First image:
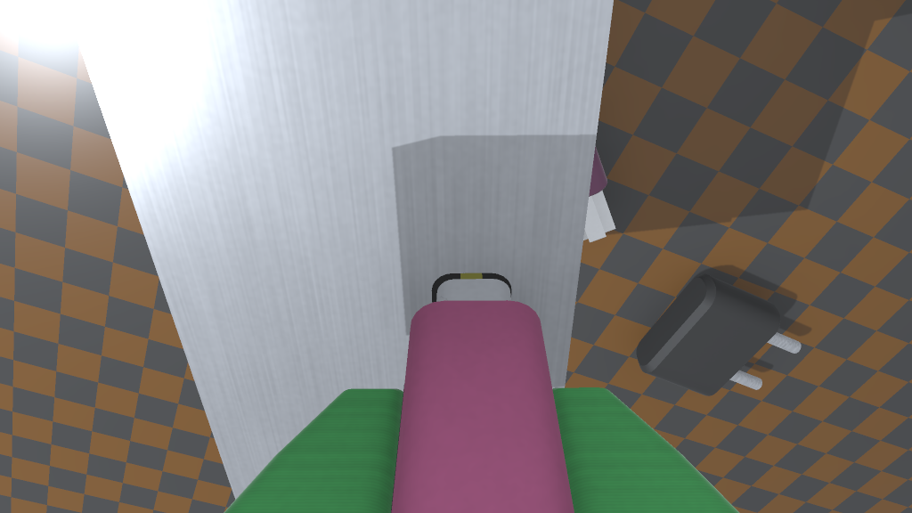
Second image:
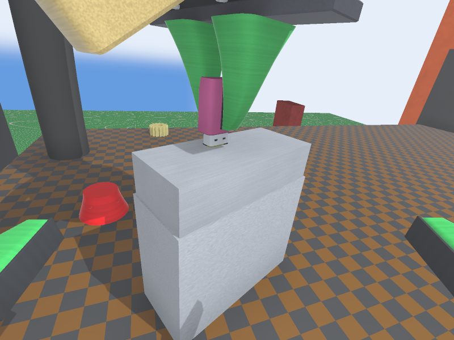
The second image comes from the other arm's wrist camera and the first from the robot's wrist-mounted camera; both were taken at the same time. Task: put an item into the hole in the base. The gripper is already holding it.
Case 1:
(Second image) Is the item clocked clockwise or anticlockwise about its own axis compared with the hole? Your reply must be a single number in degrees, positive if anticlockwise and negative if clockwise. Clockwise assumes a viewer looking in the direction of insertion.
0
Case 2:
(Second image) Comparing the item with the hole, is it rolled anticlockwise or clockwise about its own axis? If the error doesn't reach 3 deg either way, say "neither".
neither
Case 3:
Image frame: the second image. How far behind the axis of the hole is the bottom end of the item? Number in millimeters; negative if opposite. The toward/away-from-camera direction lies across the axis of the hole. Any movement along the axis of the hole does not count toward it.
+0.2
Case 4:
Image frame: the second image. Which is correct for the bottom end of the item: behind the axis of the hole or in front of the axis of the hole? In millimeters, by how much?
behind, 0.2 mm
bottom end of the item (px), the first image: (473, 330)
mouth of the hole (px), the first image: (471, 328)
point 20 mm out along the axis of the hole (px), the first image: (475, 483)
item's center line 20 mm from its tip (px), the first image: (478, 486)
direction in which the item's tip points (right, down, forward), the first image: [0.00, -0.55, 0.83]
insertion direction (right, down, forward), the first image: [0.00, -0.55, 0.83]
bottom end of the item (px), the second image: (215, 143)
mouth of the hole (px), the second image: (215, 143)
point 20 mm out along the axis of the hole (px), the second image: (217, 110)
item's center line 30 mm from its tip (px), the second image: (218, 91)
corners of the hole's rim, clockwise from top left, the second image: (201, 143), (220, 139), (229, 143), (210, 147)
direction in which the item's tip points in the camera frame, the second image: [-0.08, 0.90, 0.43]
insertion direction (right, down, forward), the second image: [-0.08, 0.90, 0.43]
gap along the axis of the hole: 0.2 mm
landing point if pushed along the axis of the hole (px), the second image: (215, 143)
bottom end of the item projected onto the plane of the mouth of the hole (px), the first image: (473, 329)
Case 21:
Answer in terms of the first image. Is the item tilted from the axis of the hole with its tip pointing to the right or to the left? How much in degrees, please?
0 deg
